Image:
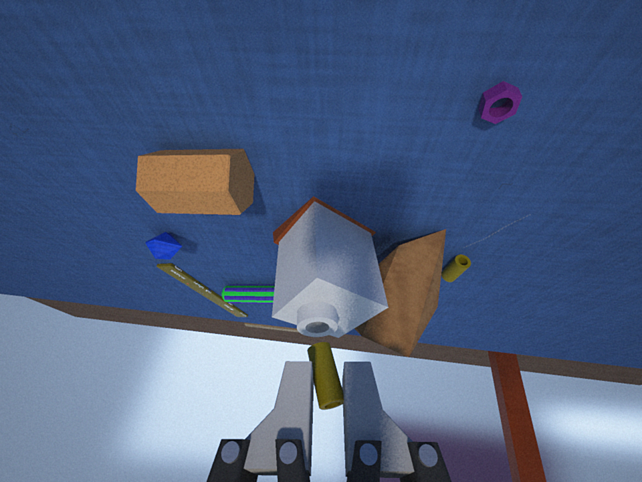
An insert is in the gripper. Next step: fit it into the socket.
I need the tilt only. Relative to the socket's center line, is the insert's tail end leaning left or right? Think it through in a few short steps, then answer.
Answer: Leading end at (318, 348)
20 mm back along its center line: (332, 404)
If it were straight, that would be at (320, 406)
The difference has a component of 11.8 px right
At about 3.0 px/mm, that's 11.8 / 3.0 = 3.9 mm
Its tail end leans asin(3.9 / 20) = 11° that way, so its leading end points left
So: Right

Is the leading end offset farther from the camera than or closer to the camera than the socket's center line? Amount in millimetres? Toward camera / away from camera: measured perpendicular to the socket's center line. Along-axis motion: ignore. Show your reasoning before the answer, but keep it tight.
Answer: Leading end at (318, 348), socket at (317, 327)
Gap along the axis ≈ 12.1 mm
Pushed straight in, it lands at (317, 319)
Its miss has a component of 8.2 px closer to the camera
Scale that way ≈ 1.16 px/mm
Offset = 8.2 / 1.16 = 7.1 mm
So: 7.1 mm closer

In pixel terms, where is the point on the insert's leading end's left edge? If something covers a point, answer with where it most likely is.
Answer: (307, 350)

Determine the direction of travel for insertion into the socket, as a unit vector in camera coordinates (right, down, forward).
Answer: [-0.03, -0.72, 0.69]

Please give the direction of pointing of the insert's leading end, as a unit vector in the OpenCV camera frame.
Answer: [-0.23, -0.70, 0.68]

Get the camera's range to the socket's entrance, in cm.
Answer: 12.4 cm

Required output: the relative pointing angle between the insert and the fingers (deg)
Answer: 14

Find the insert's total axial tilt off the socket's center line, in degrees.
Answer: 11
